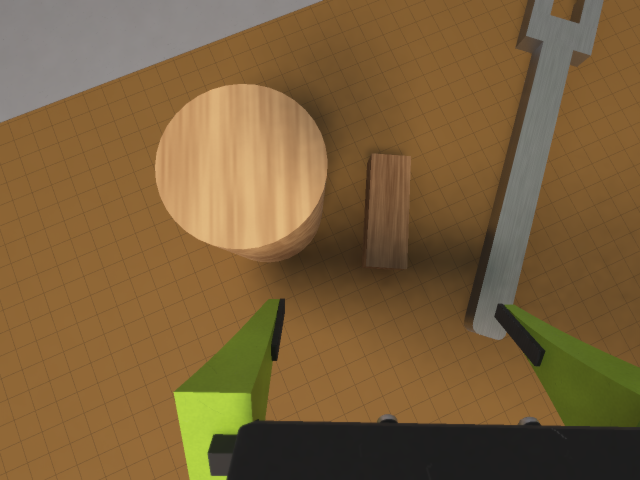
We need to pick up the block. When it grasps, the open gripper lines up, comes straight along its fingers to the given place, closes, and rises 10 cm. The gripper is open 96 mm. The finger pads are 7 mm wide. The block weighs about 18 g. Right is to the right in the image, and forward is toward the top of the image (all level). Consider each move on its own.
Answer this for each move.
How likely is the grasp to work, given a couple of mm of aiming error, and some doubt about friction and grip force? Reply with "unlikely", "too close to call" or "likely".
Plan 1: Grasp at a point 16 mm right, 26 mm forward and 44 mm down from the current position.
likely
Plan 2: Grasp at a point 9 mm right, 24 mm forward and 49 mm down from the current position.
likely
